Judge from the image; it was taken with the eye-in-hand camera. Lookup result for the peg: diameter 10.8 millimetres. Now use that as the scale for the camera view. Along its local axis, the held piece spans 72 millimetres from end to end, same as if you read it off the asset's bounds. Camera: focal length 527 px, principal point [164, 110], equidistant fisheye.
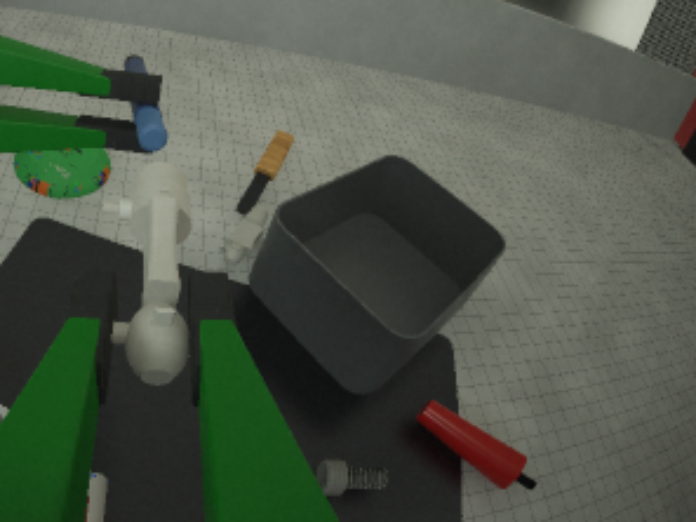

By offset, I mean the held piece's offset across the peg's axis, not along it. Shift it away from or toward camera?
Toward
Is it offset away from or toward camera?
Away
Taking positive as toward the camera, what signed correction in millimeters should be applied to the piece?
+5.0 mm
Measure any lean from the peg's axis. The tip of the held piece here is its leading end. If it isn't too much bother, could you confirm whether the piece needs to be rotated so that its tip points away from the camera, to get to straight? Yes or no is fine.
Yes
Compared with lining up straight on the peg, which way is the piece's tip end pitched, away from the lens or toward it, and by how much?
Toward the lens, 11°
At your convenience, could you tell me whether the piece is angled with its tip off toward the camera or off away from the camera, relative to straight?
Toward
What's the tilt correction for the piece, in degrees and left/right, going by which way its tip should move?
10° left
